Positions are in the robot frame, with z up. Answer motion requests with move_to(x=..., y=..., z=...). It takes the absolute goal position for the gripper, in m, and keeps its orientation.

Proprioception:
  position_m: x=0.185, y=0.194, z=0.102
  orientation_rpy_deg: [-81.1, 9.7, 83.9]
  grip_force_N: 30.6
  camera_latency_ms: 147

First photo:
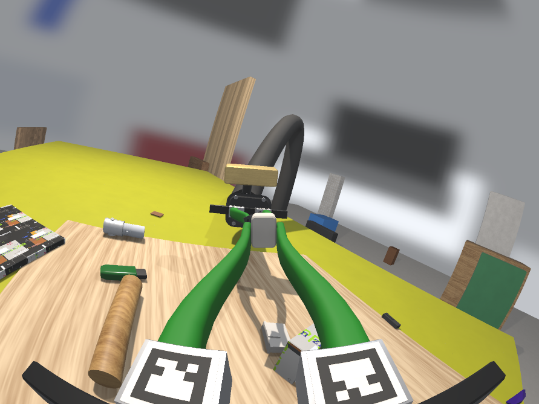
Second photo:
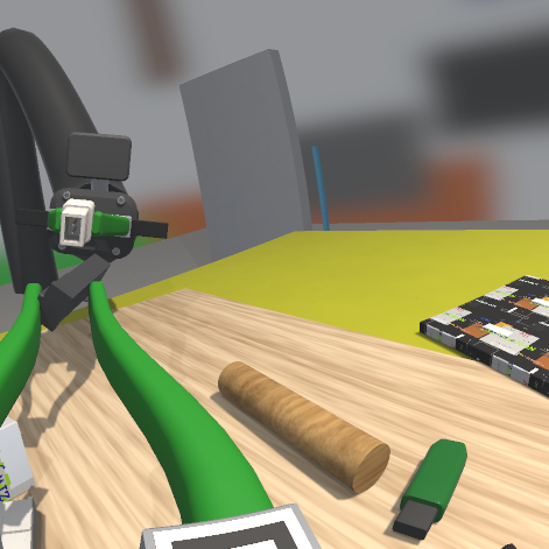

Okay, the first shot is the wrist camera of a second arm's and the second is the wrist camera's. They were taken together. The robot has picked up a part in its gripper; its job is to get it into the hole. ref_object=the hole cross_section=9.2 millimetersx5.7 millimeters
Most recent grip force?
30.6 N

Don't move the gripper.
move_to(x=0.185, y=0.194, z=0.102)
